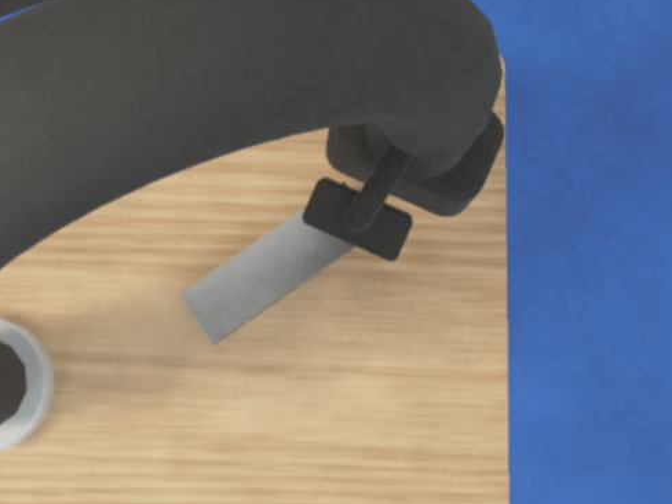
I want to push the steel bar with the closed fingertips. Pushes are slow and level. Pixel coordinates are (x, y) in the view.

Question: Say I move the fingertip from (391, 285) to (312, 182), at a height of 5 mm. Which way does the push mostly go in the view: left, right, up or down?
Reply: up

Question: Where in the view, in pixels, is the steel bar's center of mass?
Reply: (279, 263)

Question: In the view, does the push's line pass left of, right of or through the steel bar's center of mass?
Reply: Right of it

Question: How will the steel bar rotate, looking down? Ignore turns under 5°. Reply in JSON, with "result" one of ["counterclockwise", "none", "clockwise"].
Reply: {"result": "counterclockwise"}
